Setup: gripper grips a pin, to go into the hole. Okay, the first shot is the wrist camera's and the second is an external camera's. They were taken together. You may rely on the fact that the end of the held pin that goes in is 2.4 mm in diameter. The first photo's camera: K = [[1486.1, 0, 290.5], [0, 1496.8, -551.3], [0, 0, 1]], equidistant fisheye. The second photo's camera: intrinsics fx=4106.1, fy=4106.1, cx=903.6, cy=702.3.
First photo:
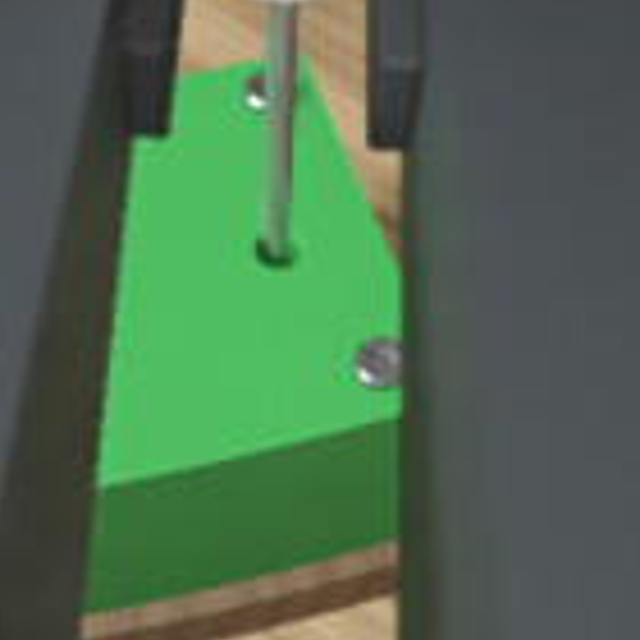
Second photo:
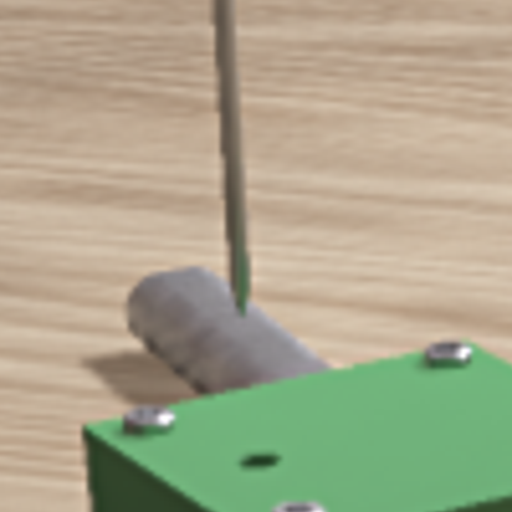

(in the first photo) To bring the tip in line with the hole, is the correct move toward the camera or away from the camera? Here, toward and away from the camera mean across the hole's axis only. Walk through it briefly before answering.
The first photo: tip at [276, 255], hole at [279, 249]
The second photo: tip at [242, 317], hole at [257, 460]
Let g be the gap along the axis, d the offset away from the first photo's camera, and s the offset to the right in the first photo
s ≈ -0.2 mm
In the first photo it looks -0.6 mm out along the axis: 0.54 g + 0.84 d = -0.6
In the second photo it looks 15.3 mm out along the axis: 0.94 g - 0.34 d - 0.02 s = 15.3
Solving: g = 13.0 mm, d = -9.1 mm
Final answer: away

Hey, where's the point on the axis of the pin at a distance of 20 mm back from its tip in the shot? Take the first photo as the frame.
[279, 123]

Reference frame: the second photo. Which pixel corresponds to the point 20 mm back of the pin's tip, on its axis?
[231, 136]

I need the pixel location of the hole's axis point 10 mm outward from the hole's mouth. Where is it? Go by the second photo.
[250, 371]

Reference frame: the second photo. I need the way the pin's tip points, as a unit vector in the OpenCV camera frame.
[-0.01, 0.91, 0.40]

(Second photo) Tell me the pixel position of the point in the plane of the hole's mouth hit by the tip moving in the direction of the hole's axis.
[251, 431]

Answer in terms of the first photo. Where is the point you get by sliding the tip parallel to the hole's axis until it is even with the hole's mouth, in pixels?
[271, 325]
